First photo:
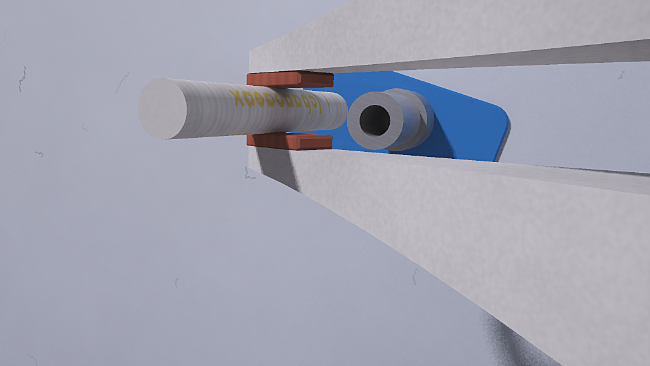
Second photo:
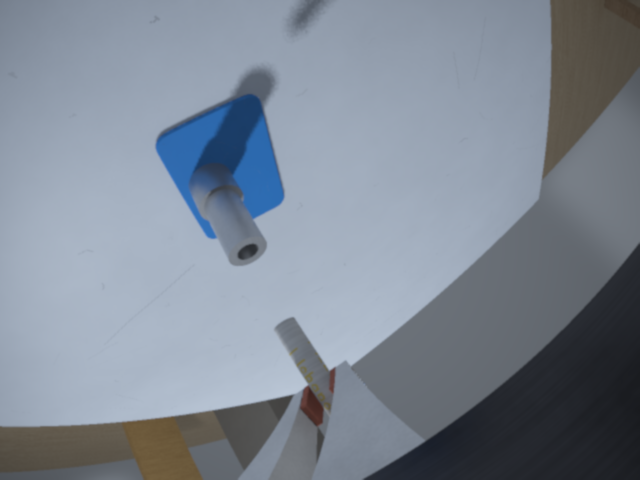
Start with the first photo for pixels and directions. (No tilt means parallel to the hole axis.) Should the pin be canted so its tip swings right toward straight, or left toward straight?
Left

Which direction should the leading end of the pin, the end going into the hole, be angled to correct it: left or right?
left

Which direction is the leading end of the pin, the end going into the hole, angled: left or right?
right

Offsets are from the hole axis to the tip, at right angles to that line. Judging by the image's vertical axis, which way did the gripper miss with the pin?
Up

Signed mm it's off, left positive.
2.5 mm
